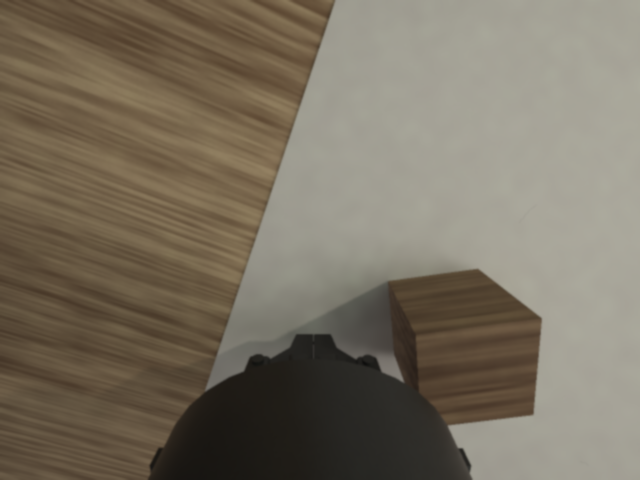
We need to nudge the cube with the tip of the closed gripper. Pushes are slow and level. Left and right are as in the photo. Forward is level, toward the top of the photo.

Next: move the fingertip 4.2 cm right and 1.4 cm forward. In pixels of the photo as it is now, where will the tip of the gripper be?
[412, 321]

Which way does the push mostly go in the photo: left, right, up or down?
right

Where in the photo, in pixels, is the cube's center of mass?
[452, 340]

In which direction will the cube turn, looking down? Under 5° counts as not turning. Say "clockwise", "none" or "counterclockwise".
clockwise

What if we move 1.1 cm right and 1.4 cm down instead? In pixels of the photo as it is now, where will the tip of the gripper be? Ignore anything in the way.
[336, 330]

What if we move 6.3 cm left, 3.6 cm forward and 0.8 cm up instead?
[145, 282]

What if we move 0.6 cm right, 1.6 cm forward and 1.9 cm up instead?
[329, 345]
